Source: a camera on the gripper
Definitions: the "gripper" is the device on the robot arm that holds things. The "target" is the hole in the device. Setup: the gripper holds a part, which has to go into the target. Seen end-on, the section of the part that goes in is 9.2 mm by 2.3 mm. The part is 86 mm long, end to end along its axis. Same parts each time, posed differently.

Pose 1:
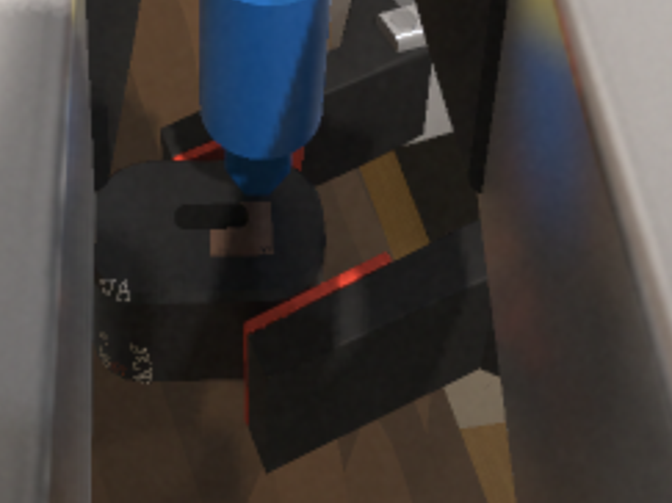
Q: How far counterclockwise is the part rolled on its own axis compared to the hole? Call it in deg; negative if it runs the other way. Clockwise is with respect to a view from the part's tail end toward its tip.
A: -2

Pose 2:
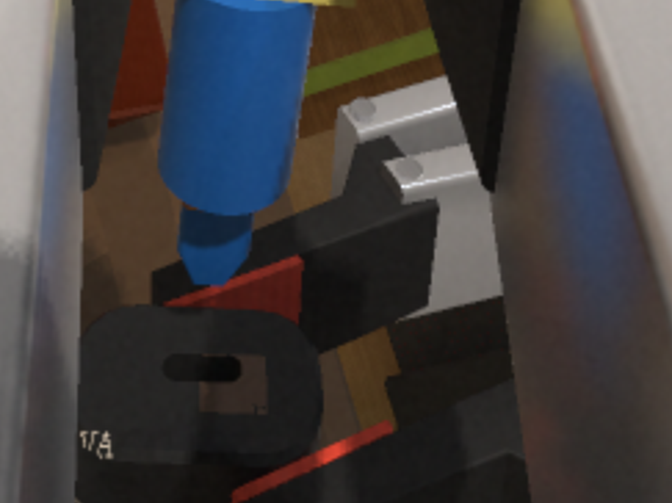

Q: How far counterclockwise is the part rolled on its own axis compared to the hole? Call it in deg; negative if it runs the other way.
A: 0

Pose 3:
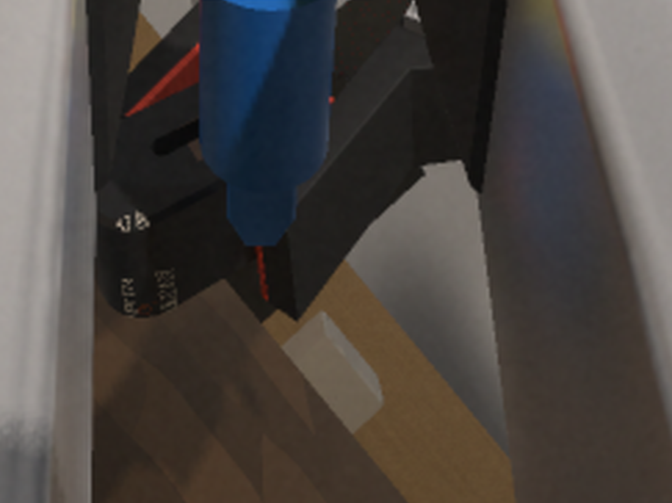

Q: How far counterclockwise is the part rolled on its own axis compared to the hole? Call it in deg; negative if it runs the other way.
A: -29

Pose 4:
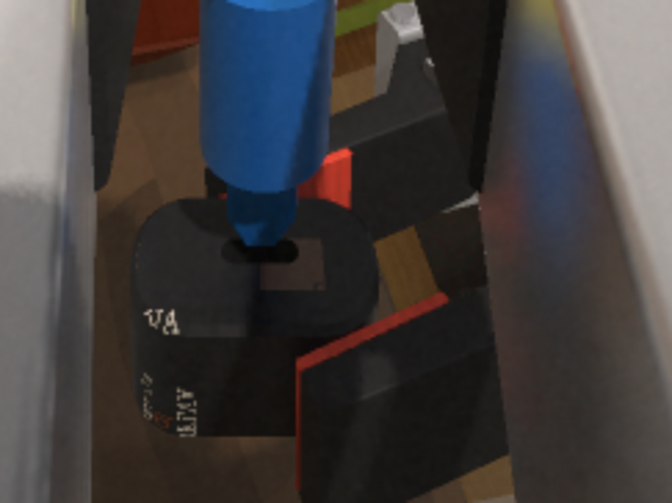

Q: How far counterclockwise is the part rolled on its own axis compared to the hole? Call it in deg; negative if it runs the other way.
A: 0

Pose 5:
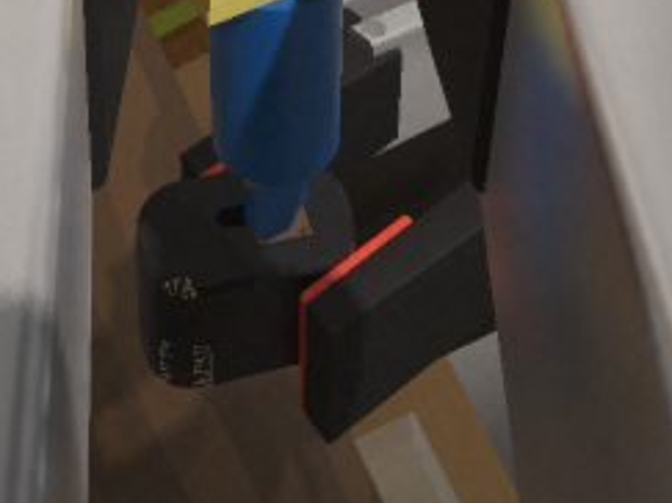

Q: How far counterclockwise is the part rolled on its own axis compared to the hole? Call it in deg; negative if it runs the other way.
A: +15

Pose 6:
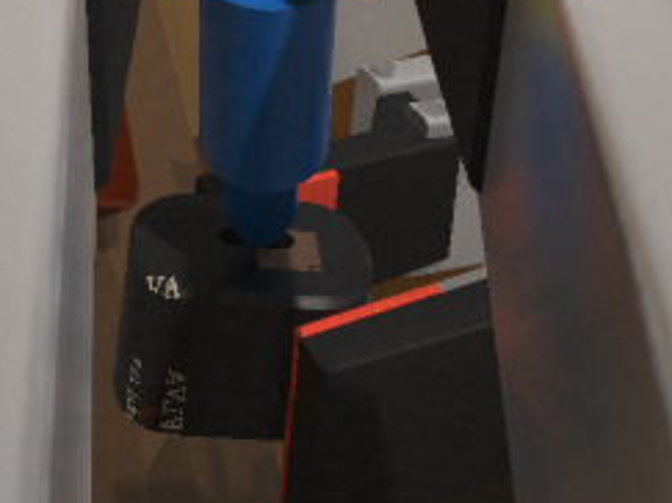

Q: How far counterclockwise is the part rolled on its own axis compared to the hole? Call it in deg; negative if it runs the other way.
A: -2

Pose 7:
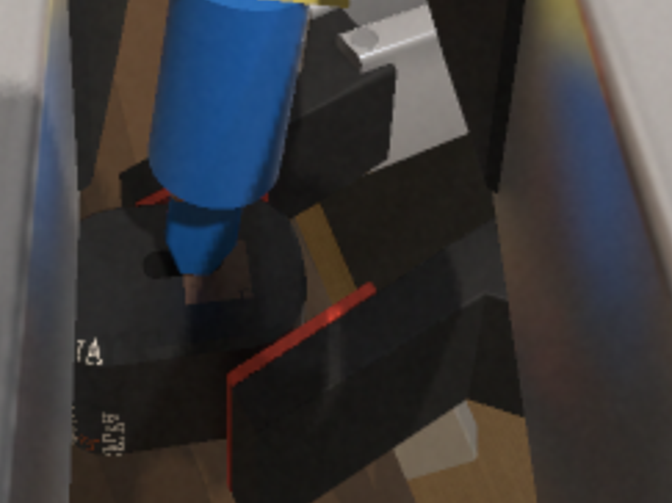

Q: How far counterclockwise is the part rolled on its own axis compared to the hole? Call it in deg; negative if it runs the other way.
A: -8

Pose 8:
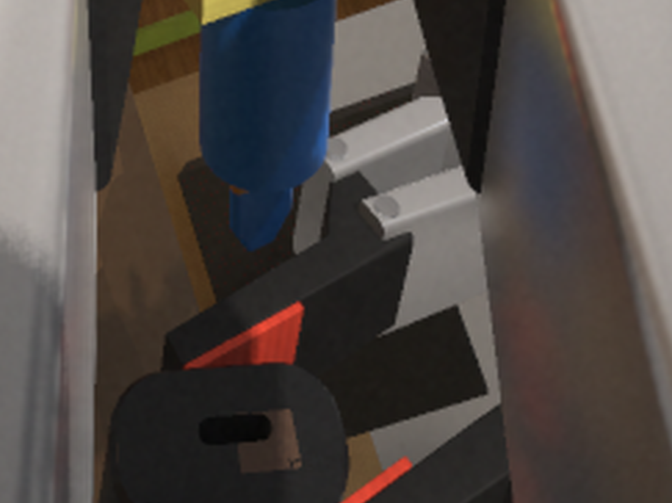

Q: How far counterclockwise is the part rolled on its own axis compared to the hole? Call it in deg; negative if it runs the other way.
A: +19
